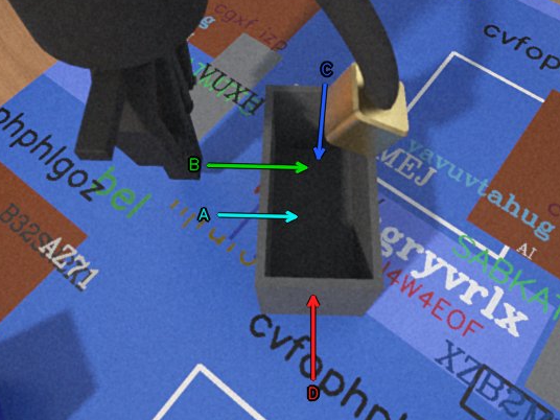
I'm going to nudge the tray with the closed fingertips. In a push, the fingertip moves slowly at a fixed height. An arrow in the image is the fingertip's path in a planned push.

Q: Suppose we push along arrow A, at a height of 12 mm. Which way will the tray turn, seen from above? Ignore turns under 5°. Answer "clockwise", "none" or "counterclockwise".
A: none

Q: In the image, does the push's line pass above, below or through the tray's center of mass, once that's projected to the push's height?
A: Through it

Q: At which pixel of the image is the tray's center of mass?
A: (314, 206)

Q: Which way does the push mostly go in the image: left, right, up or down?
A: right

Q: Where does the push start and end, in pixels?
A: From (219, 214) to (295, 216)
